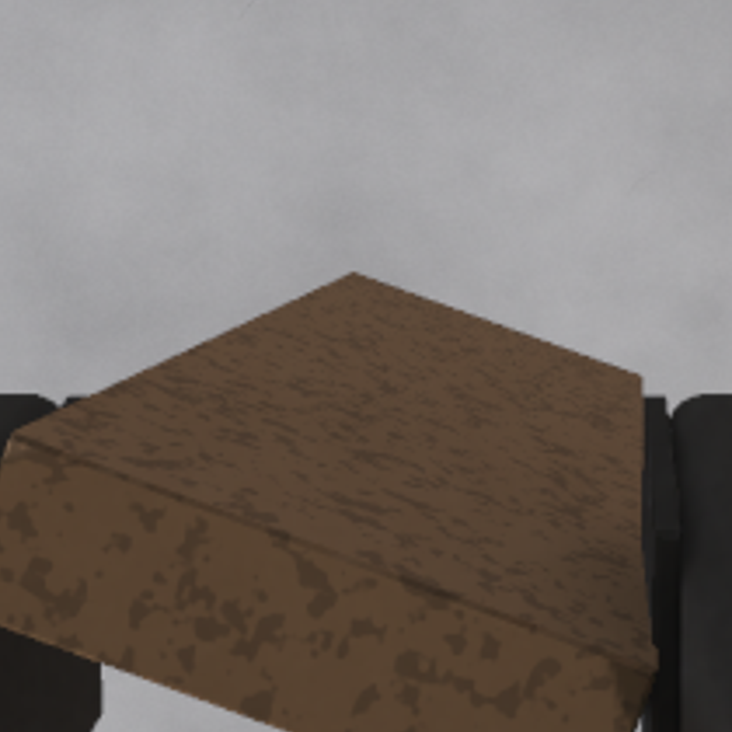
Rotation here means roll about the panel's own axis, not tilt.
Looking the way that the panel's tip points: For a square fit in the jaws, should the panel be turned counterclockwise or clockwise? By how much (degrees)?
counterclockwise, 19°

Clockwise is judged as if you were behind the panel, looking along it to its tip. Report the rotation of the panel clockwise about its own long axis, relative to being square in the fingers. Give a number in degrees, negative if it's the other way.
19
